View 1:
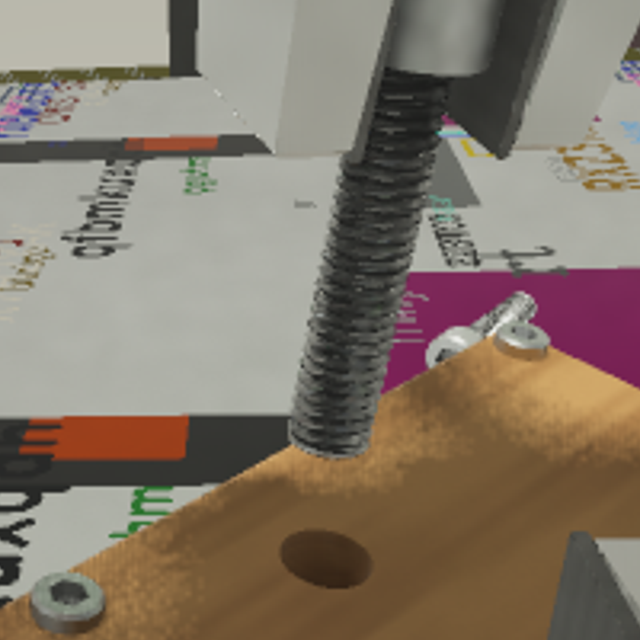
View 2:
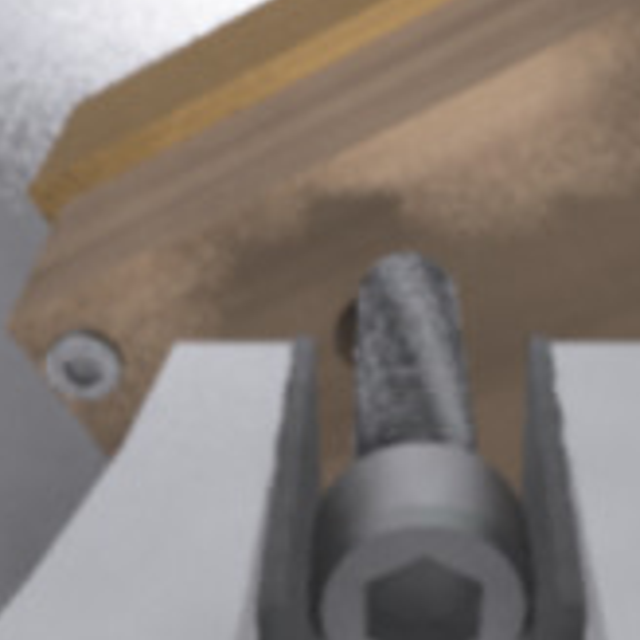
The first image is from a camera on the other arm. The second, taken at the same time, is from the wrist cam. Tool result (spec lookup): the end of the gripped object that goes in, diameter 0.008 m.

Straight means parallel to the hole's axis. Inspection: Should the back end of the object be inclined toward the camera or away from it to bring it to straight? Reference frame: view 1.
The back end should be inclined 4.7° toward the camera.

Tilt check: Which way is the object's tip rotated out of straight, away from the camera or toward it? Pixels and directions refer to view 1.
The tip is rotated 4.7° toward the camera.

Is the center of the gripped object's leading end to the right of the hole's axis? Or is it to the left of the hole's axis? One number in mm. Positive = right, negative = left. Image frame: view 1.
-2.6

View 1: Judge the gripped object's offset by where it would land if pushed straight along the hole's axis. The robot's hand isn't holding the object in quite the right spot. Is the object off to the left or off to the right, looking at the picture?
It's off to the left.

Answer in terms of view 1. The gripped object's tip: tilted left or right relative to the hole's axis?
Right

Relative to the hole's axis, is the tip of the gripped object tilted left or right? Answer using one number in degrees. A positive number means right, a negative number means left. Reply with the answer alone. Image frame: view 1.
1.5

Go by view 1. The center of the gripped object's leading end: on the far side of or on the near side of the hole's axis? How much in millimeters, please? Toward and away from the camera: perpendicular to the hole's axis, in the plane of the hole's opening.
Far side, 7.7 mm

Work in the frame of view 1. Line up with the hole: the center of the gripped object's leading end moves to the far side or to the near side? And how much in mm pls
Near side, 7.7 mm
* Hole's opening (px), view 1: (326,558)
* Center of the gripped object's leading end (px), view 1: (327,440)
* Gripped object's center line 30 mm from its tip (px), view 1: (397,115)
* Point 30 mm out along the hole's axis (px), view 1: (404,261)
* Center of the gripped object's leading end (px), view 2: (407,297)
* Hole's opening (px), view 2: (384,336)
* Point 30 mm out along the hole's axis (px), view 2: (377,552)
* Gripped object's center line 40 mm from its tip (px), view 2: (422,590)
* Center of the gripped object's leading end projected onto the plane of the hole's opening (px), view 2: (407,254)
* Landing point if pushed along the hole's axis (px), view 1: (310,506)

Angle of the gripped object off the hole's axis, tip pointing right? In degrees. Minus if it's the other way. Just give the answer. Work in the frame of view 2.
-1.2
